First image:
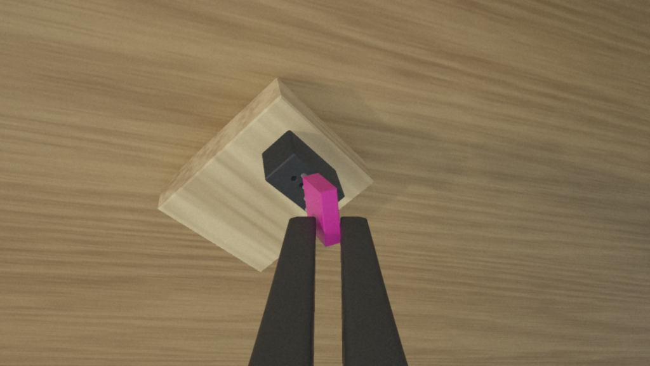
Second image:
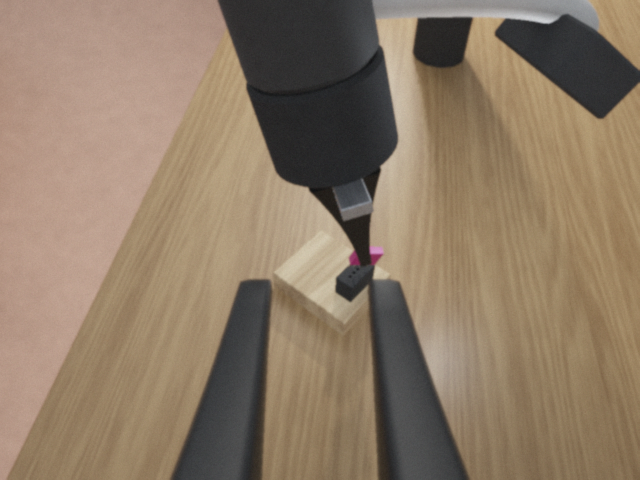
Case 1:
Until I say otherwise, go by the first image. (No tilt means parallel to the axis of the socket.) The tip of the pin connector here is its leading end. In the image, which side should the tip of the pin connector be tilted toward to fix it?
Right
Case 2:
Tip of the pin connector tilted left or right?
Left
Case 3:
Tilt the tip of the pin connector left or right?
Right
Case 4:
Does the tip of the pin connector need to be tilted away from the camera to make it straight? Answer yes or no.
no
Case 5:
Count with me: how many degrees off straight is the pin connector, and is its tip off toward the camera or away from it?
13 degrees, away from the camera.
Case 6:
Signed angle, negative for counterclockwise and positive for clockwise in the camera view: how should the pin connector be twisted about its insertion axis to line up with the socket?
-40°
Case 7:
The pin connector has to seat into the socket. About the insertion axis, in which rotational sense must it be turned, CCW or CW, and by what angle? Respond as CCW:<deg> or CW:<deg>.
CCW:40
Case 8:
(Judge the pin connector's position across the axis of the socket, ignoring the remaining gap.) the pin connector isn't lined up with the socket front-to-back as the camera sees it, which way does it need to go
back, away from the camera
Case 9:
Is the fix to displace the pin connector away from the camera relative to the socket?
Yes
